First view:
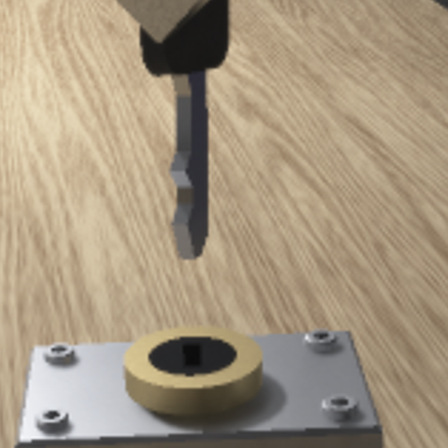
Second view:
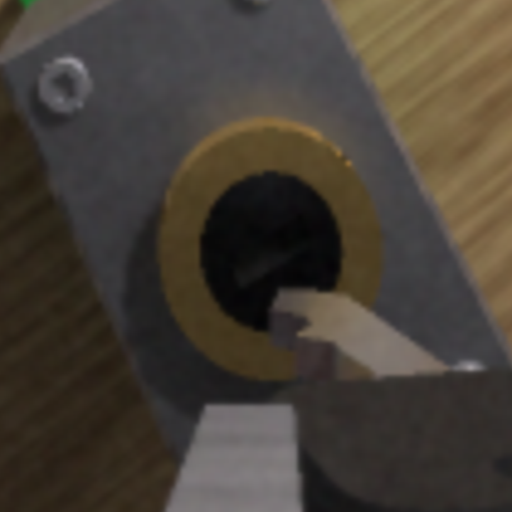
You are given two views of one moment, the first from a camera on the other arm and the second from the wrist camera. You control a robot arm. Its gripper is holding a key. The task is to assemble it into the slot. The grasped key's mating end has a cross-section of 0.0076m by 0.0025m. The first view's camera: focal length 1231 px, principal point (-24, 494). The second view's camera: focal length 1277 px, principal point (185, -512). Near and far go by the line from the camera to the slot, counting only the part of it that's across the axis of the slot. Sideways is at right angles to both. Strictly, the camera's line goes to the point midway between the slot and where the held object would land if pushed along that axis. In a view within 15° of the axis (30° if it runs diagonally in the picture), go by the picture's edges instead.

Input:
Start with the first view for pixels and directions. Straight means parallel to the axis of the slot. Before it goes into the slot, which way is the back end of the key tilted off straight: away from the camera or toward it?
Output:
The back end is tilted 11° away from the camera.
